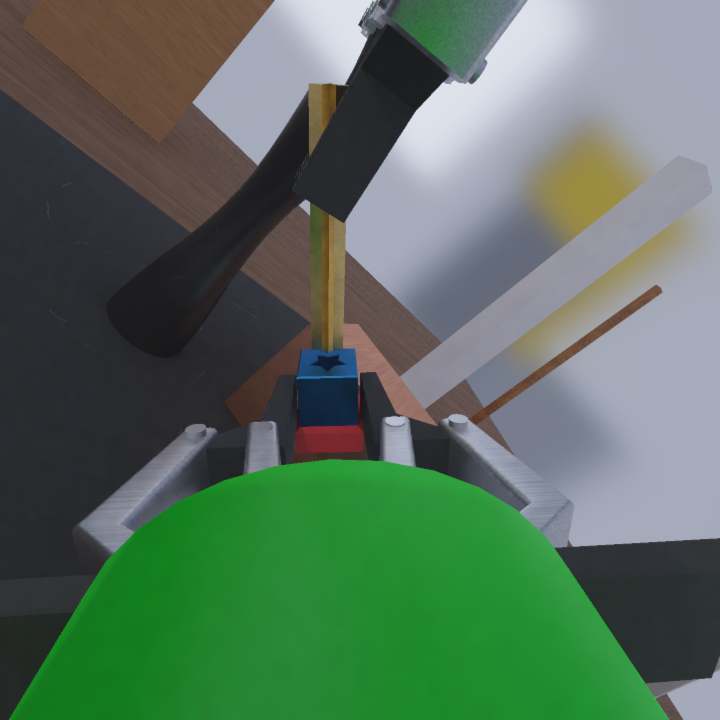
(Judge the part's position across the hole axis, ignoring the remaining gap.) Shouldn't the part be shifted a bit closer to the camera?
Yes

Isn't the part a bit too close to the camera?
No

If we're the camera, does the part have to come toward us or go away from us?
toward us

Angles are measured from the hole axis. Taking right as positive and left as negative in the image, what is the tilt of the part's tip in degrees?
-2.0°
